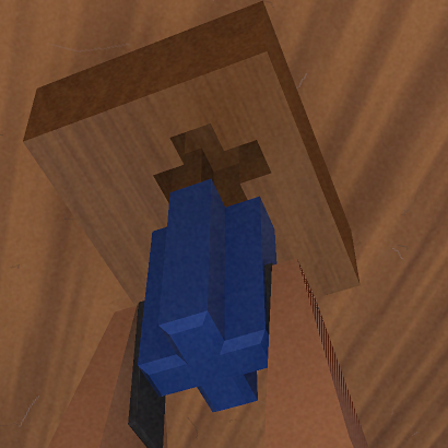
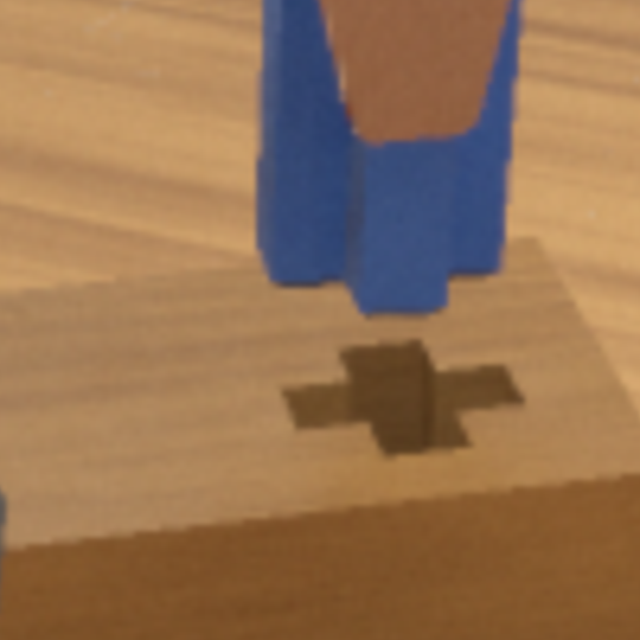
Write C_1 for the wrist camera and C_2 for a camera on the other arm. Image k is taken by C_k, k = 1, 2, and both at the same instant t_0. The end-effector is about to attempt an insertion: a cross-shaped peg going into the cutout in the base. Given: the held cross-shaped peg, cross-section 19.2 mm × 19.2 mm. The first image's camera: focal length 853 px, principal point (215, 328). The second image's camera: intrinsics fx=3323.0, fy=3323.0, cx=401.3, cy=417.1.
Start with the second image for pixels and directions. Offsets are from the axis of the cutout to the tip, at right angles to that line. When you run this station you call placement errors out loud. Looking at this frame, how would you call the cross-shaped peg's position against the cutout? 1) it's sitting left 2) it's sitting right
1

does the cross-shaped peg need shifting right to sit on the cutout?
yes

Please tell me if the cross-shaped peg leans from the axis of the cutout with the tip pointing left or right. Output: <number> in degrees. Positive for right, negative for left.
-4

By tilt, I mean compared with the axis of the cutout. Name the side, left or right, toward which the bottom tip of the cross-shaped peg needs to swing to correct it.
right
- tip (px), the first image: (213, 226)
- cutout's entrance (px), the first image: (212, 174)
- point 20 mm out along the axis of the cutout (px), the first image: (211, 250)
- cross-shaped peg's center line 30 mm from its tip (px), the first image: (210, 352)
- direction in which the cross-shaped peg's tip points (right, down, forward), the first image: [0.01, -0.69, 0.72]
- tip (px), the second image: (377, 270)
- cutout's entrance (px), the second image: (402, 396)
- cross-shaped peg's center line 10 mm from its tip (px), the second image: (383, 158)
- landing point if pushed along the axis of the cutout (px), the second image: (378, 396)
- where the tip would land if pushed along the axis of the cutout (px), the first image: (213, 183)
